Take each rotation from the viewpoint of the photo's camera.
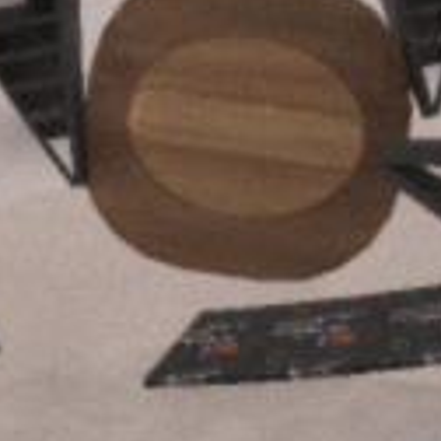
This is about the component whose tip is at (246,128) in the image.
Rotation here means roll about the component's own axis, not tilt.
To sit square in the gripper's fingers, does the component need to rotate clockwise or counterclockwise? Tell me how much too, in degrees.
20° counterclockwise
